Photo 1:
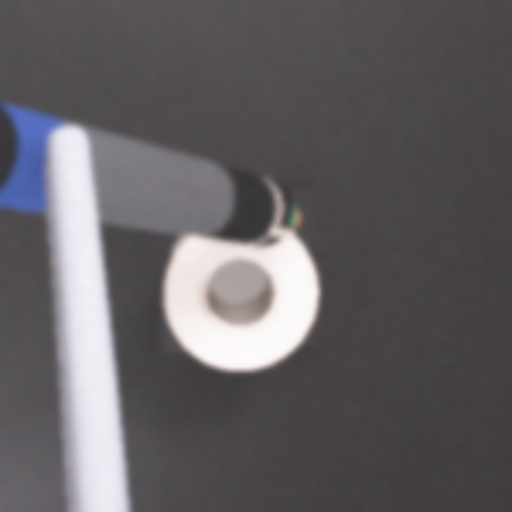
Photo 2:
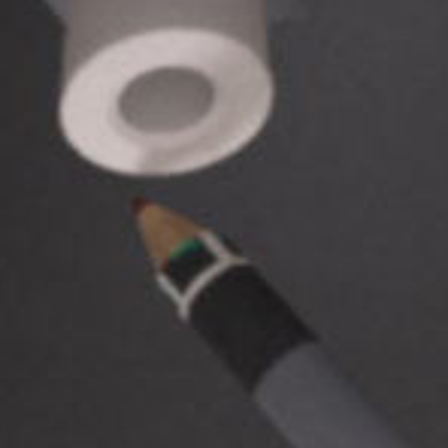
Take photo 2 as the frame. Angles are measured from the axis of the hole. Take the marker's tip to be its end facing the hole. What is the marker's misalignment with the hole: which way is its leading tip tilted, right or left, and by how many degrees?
Left, 30.1 degrees
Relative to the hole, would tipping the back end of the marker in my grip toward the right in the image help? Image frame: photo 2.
No
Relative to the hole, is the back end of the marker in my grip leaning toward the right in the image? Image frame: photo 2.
Yes
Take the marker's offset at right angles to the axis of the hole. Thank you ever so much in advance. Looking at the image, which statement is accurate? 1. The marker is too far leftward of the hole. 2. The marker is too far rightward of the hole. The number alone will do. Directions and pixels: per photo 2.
1
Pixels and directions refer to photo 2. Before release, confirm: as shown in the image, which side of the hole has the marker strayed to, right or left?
Left
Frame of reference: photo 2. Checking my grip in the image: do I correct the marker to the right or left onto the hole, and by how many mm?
Right, 4.8 mm
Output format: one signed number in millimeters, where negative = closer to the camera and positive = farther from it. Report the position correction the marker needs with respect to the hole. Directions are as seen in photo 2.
-16.8
